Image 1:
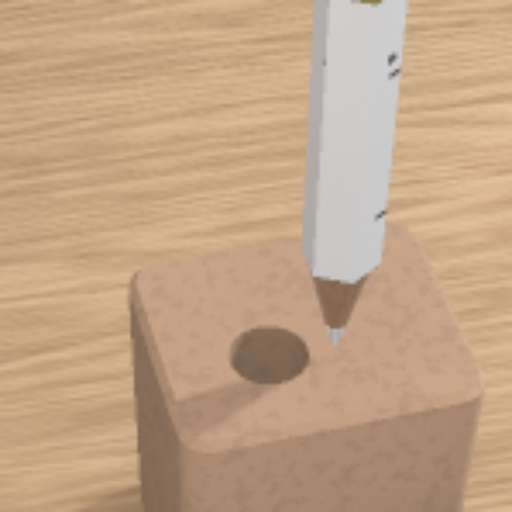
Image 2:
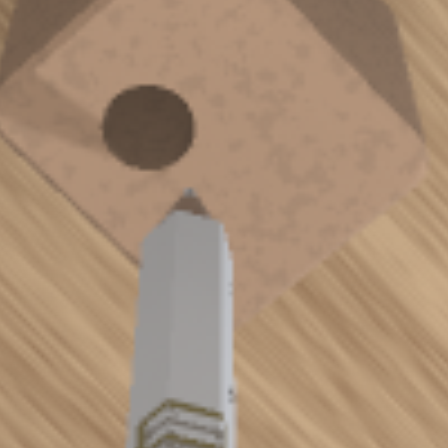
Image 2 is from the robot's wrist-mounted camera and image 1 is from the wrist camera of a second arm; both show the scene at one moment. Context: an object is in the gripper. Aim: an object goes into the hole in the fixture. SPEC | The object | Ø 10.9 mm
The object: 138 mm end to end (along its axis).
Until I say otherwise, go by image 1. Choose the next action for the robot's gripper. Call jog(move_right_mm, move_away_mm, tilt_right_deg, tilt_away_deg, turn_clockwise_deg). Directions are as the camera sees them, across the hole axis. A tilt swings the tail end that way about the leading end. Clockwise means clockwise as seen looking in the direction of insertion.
jog(-9.2, -1.4, 0, 0, 0)
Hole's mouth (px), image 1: [268, 355]
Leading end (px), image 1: [334, 341]
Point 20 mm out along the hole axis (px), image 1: [272, 244]
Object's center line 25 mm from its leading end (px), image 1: [345, 198]
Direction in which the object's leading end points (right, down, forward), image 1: [-0.01, 0.57, 0.82]
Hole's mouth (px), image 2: [148, 127]
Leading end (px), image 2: [189, 192]
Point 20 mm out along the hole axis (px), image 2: [142, 198]
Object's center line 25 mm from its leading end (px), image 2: [186, 289]
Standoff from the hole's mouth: 2 mm
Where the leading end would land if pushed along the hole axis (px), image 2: [189, 185]
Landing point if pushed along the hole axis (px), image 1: [333, 351]
